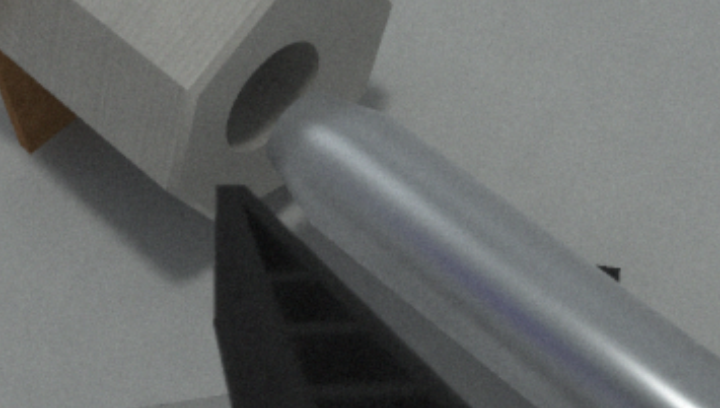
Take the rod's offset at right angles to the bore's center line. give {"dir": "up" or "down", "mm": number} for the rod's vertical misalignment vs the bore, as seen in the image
{"dir": "down", "mm": 1.8}
